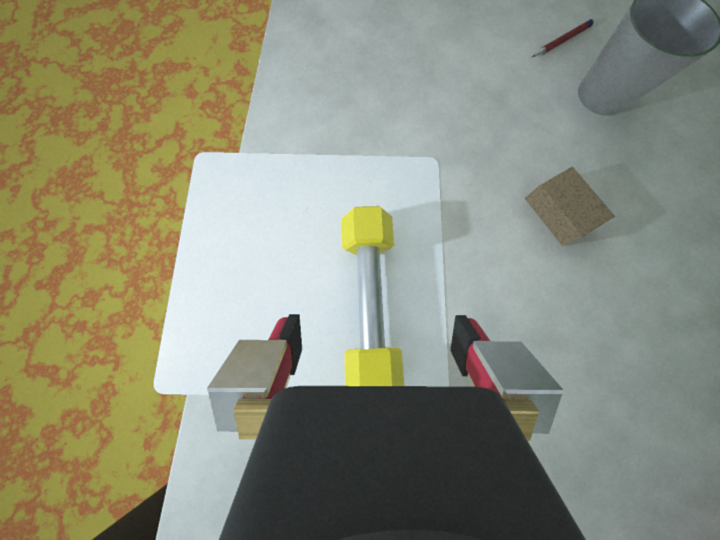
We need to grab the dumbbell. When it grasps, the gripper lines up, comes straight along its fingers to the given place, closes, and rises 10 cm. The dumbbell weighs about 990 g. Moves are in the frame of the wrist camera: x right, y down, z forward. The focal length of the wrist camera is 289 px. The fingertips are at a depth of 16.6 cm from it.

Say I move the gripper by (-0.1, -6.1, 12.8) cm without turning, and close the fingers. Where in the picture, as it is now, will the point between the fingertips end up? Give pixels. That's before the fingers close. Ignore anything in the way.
(368, 245)

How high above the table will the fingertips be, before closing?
3.2 cm

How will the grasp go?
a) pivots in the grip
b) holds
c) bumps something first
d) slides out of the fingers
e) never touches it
d
